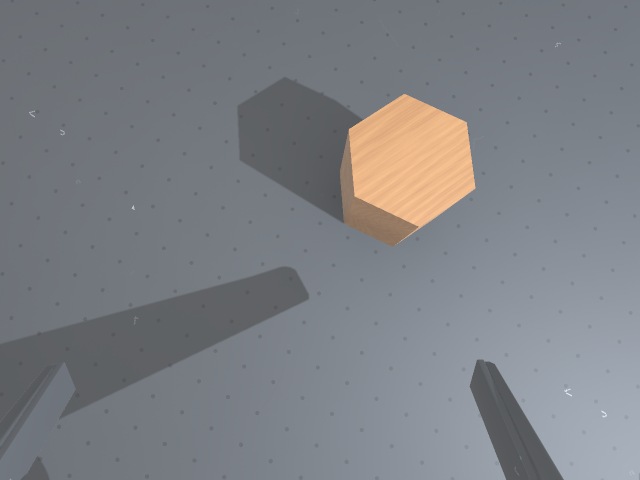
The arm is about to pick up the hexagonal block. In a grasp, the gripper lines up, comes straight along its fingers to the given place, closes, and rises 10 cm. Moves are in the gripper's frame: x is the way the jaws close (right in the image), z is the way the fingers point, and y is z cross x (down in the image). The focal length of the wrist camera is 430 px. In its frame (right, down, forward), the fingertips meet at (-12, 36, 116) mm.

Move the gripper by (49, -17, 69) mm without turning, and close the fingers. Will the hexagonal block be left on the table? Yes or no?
No

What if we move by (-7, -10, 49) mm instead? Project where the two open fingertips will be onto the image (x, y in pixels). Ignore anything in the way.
(108, 245) and (412, 245)

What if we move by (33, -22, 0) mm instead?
(184, 309) and (623, 307)
